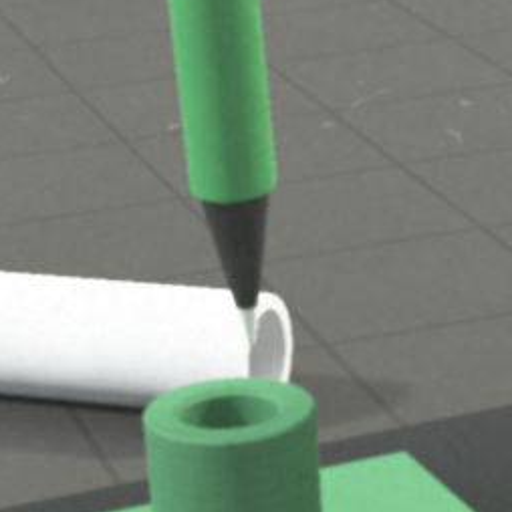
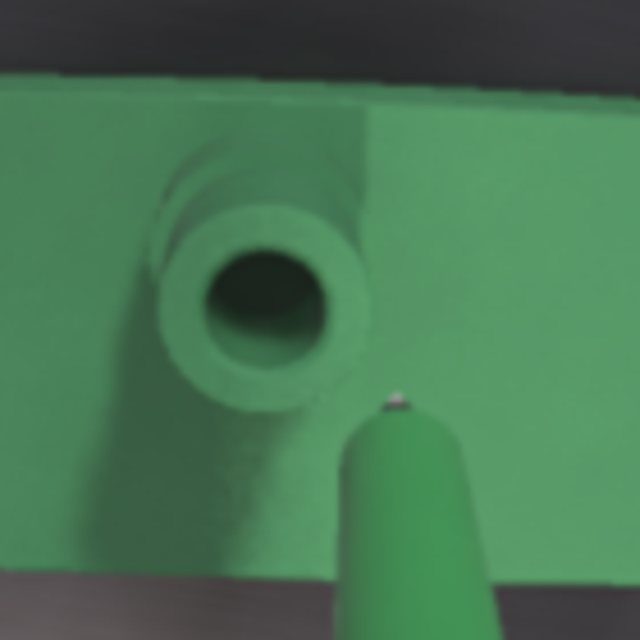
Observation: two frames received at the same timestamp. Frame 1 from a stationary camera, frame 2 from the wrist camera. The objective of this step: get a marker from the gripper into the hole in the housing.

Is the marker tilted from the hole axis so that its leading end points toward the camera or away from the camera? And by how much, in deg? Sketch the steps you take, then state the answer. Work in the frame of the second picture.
If it were straight, the marker would be seen about 20° from end-on
It's seen about 16° from end-on
Its rear end leans 20 - 16 = 4° toward the camera, so its leading end points away from the camera
Final answer: away, 4°
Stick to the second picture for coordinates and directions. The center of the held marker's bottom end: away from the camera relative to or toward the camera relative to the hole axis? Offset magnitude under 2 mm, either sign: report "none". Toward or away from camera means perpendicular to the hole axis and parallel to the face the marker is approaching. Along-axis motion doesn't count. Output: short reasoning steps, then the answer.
The second picture: leading end at (395, 400), hole at (265, 312)
The first picture: leading end at (250, 343), hole at (229, 407)
Let g be the gap along the axis, d the offset away from the second picture's camera, and s the offset to the right in the second picture
s ≈ 11.8 mm
In the second picture it looks 9.8 mm out along the axis: 0.27 g + 0.95 d - 0.13 s = 9.8
In the first picture it looks 8.5 mm out along the axis: 0.93 g + 0.18 d + 0.32 s = 8.5
Solving: g = 2.9 mm, d = 11.1 mm
Final answer: away
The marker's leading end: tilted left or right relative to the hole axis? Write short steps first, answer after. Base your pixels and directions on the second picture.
Leading end at (395, 400)
50 mm back along its center line: (412, 582)
If it were straight, that would be at (455, 618)
The difference has a component of 37.4 px left
At about 13.41 px/mm, that's 37.4 / 13.41 = 2.8 mm
Its rear end leans asin(2.8 / 50) = 3° that way, so its leading end points right
Final answer: right
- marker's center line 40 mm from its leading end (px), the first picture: (220, 60)
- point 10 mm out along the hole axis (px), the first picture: (223, 336)
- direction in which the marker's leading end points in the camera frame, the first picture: [0.09, 0.85, 0.52]
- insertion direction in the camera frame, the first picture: [0.06, 0.89, 0.45]
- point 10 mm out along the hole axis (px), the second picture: (267, 340)
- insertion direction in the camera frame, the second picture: [-0.02, -0.33, 0.94]
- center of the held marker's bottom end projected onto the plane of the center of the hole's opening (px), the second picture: (393, 391)
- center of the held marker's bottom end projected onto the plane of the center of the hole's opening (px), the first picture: (252, 363)
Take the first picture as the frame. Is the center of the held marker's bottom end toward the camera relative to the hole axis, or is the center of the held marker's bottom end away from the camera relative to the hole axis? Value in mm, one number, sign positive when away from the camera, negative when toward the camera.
15.7
